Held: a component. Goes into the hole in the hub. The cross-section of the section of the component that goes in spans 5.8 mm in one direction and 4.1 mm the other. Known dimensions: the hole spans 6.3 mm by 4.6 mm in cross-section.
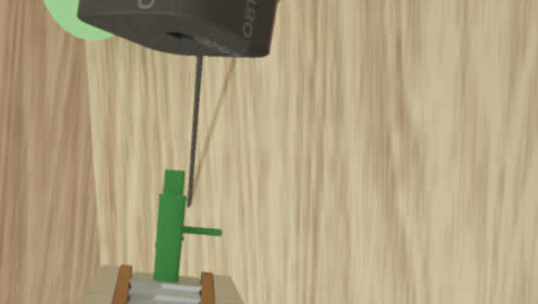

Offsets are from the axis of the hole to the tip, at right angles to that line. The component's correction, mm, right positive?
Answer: -3.1 mm
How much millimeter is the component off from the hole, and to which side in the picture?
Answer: 3.1 mm to the right
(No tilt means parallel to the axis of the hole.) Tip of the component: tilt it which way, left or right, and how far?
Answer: 4° to the right
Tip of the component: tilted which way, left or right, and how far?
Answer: 4° to the left
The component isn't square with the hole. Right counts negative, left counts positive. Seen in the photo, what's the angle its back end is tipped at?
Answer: -4°
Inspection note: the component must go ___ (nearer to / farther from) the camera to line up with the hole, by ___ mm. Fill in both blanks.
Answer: Farther from, 10.8 mm
